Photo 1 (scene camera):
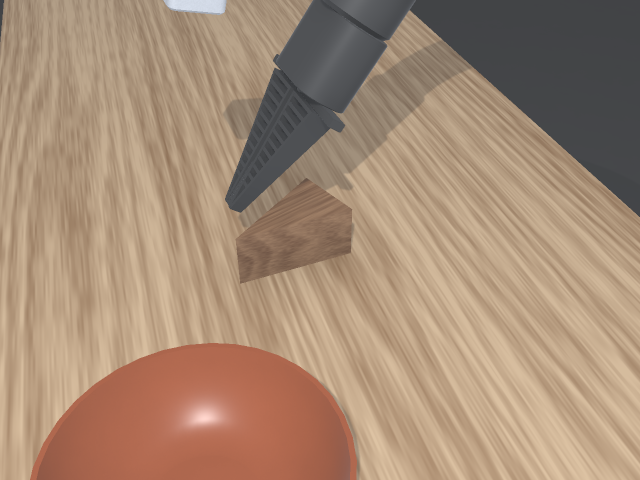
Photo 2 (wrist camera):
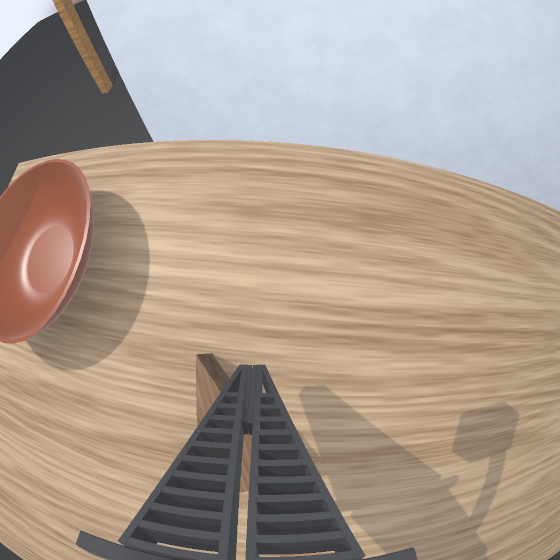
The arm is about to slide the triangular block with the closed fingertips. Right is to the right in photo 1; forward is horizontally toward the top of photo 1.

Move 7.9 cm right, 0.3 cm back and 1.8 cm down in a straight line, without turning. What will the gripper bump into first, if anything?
The triangular block
